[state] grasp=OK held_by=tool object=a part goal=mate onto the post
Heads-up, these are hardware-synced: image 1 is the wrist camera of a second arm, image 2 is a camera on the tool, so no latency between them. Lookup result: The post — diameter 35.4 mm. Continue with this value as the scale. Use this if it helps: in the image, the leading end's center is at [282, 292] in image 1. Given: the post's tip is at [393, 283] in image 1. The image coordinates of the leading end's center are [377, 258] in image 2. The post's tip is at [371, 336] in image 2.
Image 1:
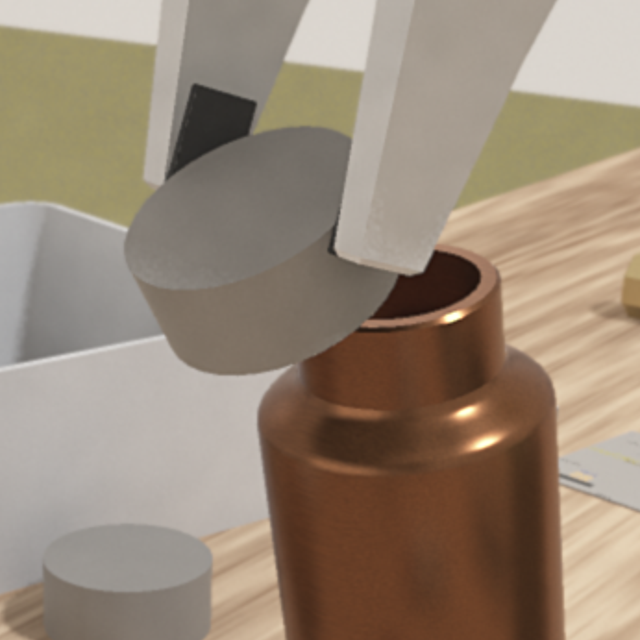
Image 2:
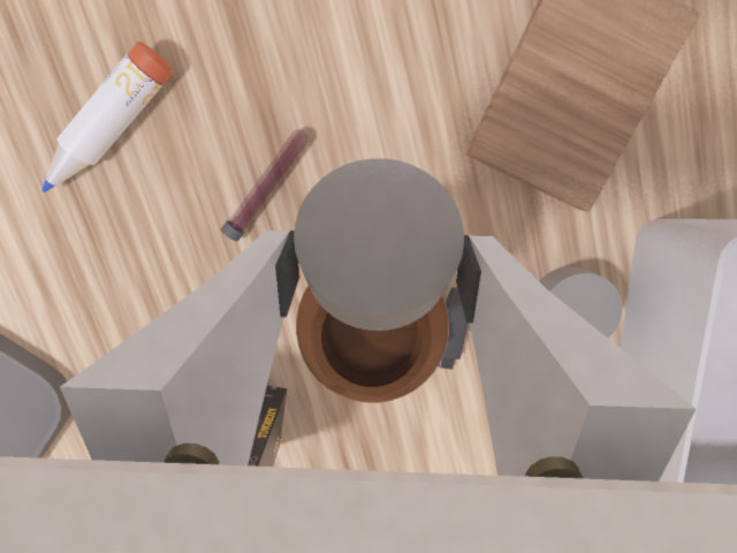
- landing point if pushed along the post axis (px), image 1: [287, 328]
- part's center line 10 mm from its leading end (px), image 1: [260, 243]
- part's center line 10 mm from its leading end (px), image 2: [378, 244]
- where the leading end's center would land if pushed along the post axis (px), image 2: [377, 258]
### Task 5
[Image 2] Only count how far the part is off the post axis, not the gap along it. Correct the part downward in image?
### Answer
Yes
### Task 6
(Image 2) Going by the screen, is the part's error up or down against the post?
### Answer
The error is up on the screen.
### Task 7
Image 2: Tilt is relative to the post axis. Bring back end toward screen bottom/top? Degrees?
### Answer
Toward screen bottom, 18°
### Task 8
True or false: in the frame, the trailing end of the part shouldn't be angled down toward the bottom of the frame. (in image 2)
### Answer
False
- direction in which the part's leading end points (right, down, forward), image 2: [0.00, 0.30, 0.95]
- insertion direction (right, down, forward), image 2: [0.01, -0.02, 1.00]
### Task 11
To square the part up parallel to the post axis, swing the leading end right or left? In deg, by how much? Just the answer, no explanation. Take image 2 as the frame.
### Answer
1° right
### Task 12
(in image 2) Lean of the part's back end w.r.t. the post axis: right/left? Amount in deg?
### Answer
1° right
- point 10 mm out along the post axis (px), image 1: [389, 226]
